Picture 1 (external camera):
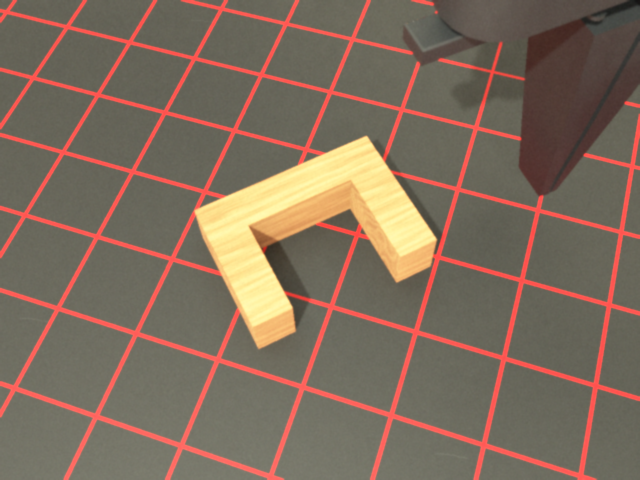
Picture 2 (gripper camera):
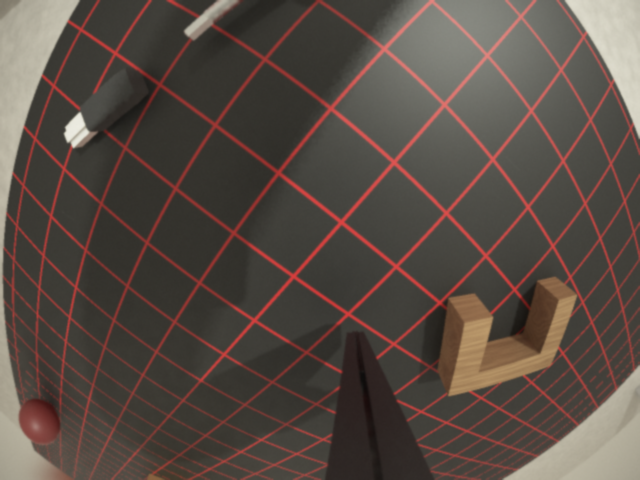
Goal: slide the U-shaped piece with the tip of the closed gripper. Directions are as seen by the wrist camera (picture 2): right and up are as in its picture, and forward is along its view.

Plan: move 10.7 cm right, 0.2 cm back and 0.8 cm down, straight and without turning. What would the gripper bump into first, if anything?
The U-shaped piece

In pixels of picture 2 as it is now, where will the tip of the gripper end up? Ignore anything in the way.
[544, 338]
